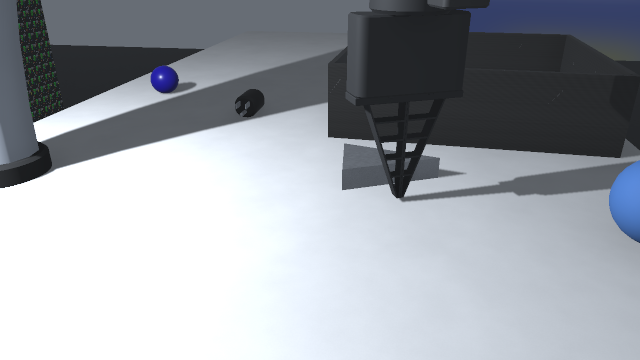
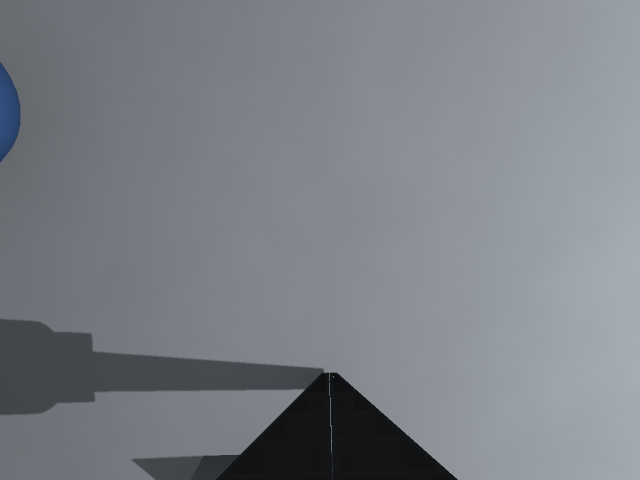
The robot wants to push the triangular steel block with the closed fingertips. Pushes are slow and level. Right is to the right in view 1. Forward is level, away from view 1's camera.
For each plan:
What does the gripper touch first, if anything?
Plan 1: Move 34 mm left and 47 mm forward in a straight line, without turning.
The triangular steel block
